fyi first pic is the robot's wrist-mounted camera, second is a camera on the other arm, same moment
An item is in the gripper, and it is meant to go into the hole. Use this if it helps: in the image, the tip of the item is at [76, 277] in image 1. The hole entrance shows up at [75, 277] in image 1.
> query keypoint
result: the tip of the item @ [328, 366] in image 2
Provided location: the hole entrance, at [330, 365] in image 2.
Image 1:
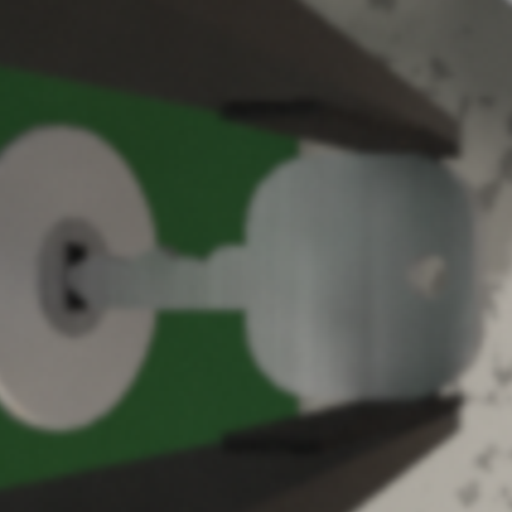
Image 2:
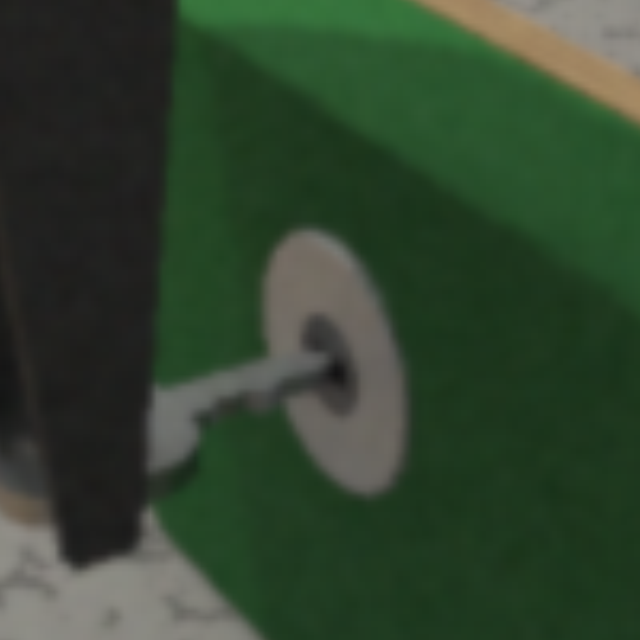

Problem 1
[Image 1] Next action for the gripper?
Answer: It's lined up and straight, so slide it straight in.
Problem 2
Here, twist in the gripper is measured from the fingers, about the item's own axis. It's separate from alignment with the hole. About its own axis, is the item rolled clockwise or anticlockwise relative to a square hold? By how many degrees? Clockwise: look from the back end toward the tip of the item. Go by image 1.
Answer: Hard to tell from this view: probably between 12 degrees clockwise and 18 degrees anticlockwise. A closer look or another angle would help.
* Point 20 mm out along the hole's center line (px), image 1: [261, 276]
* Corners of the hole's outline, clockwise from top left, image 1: [64, 242], [85, 243], [86, 311], [64, 312]
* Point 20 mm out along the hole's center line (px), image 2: [167, 416]
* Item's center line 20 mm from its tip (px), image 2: [166, 416]
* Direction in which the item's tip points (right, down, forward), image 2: [0.87, -0.27, 0.41]
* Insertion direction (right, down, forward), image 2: [0.87, -0.27, 0.41]
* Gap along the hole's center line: 0 mm
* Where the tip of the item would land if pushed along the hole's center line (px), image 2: [330, 365]
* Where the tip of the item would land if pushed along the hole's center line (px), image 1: [75, 277]
